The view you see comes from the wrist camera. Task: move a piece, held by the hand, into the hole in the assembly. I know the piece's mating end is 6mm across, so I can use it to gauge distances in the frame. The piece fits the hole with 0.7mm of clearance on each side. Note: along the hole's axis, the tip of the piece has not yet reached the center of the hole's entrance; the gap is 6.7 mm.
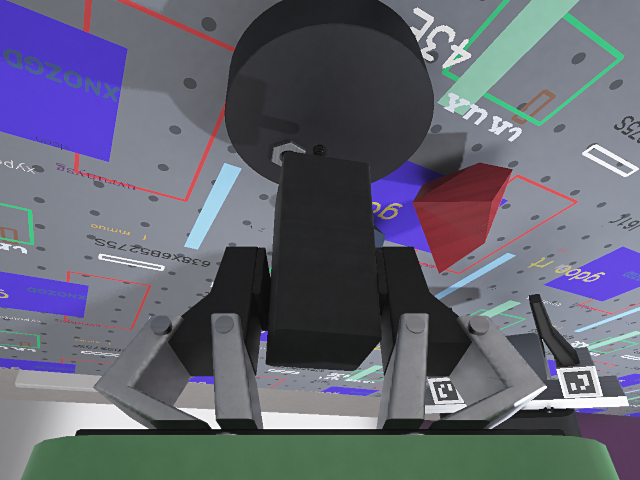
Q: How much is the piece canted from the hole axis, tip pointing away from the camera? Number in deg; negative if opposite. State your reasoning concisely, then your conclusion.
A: If it were straight, the piece would be seen about 44° from end-on
It's seen about 41° from end-on
Its back end leans 44 - 41 = 3° closer to the camera, so its tip points farther from the camera
Final answer: +3
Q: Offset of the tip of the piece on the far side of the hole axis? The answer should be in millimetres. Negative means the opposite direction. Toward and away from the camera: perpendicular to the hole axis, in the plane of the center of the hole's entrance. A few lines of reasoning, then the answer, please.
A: Tip at (319, 149), hole at (288, 157)
Gap along the axis ≈ 6.7 mm
Pushed straight in, it lands at (318, 137)
Its miss has a component of 18.6 px closer to the camera
Scale that way ≈ 1.88 px/mm
Offset = 18.6 / 1.88 = 9.9 mm
Final answer: -9.9
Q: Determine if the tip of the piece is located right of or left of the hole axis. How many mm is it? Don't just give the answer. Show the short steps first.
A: Tip at (319, 149), hole at (288, 157)
Gap along the axis ≈ 6.7 mm
Pushed straight in, it lands at (318, 137)
Its miss has a component of 31.3 px right
Scale that way ≈ 2.53 px/mm
Offset = 31.3 / 2.53 = 12.4 mm
Final answer: Right, 12.4 mm
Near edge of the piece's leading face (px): (319, 143)
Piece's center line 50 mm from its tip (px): (319, 261)
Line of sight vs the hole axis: 45°
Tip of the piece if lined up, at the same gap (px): (288, 169)
